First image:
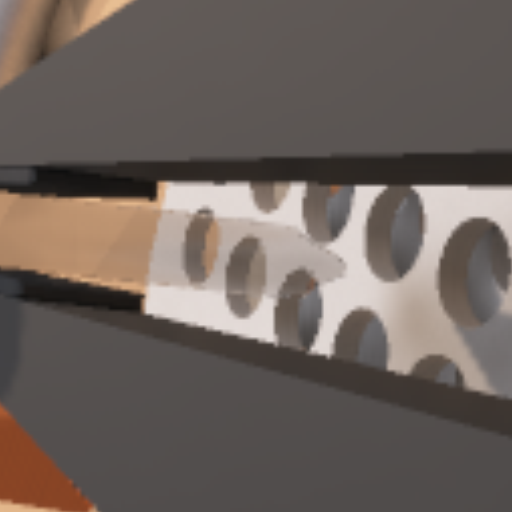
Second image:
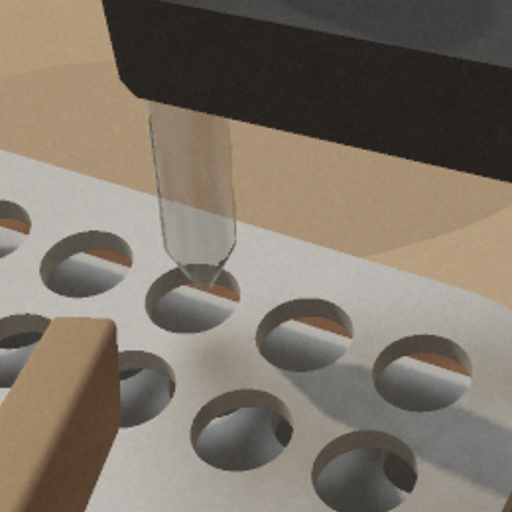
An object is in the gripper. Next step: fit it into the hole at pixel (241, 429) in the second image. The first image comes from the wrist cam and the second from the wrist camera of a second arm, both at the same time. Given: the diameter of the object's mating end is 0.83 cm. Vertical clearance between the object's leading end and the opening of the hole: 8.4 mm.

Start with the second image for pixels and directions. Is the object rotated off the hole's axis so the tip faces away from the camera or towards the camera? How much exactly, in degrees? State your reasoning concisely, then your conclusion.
If it were straight, the object would be seen about 44° from end-on
It's seen about 42° from end-on
Its back end leans 44 - 42 = 2° towards the camera, so its tip points away from the camera
Answer: 2 degrees away
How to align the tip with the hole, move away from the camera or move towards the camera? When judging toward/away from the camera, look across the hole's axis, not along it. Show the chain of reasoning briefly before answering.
The second image: tip at [204, 283], hole at [241, 429]
The first image: tip at [340, 268], hole at [432, 408]
Let g be the gap along the axis, d the offset away from the second image's camera, and s the offset to the right in the second image
s ≈ -0.6 mm
In the second image it looks 17.4 mm out along the axis: 0.62 g + 0.78 d = 17.4
In the first image it looks -14.4 mm across the axis (down is positive): -0.94 d - 0.33 s = -14.4
Solving: g = 8.5 mm, d = 15.5 mm
Answer: Towards
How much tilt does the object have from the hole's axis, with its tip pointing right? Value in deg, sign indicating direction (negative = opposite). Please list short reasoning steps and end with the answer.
Tip at [204, 283]
20 mm back along its center line: [191, 155]
If it were straight, that would be at [175, 152]
The difference has a component of 15.8 px right
At about 9.63 px/mm, that's 15.8 / 9.63 = 1.6 mm
Its back end leans asin(1.6 / 20) = 5° that way, so its tip points left
Answer: -5
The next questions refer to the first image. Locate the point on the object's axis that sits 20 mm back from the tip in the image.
[179, 249]
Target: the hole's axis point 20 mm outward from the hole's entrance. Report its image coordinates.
[258, 389]
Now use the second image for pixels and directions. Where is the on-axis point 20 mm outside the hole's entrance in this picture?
[215, 310]
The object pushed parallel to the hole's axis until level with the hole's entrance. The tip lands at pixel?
[215, 331]
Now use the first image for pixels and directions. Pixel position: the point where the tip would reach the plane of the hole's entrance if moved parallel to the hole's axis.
[410, 276]
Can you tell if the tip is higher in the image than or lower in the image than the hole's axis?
Higher
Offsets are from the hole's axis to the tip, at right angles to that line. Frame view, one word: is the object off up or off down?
up
